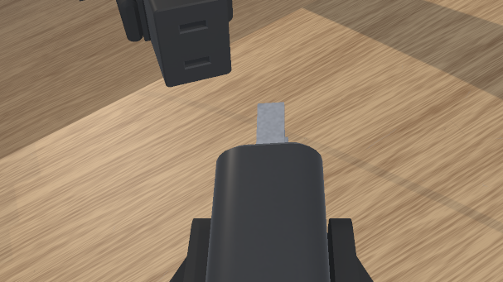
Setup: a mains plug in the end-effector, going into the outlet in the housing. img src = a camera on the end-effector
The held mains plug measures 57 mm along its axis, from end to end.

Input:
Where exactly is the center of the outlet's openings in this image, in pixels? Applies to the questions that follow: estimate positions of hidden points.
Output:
(195, 45)

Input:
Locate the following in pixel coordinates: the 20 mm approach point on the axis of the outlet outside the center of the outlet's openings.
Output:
(215, 94)

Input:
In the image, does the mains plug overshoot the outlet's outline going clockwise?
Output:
No.

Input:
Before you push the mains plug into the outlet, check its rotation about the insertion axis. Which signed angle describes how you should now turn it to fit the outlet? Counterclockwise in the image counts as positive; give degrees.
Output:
-6°

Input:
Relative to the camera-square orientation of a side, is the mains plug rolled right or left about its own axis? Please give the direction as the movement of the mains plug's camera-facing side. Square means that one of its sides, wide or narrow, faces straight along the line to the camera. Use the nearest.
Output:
left

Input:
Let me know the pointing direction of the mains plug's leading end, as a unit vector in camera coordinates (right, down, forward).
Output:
[-0.02, -0.74, 0.68]

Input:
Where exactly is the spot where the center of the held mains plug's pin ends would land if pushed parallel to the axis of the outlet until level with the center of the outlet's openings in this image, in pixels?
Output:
(235, 42)

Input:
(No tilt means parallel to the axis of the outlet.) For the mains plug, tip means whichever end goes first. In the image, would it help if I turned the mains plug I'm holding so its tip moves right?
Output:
No

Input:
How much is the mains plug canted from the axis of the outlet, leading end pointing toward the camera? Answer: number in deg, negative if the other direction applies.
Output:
-5

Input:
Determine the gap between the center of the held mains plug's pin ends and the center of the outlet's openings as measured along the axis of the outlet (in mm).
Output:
31.8 mm

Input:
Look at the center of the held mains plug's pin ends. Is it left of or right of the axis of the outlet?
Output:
right

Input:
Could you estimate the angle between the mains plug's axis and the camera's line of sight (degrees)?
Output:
48°

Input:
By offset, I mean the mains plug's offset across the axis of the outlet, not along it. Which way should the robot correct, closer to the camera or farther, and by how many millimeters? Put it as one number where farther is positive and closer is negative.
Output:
-4.6 mm

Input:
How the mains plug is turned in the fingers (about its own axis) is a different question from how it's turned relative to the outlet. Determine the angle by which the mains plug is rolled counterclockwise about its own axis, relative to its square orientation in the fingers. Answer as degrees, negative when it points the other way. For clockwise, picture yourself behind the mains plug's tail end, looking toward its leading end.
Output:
6

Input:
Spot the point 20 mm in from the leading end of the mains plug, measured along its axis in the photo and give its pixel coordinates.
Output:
(273, 188)

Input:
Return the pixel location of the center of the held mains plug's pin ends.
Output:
(273, 121)

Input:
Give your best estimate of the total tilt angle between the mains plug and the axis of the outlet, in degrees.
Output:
20°
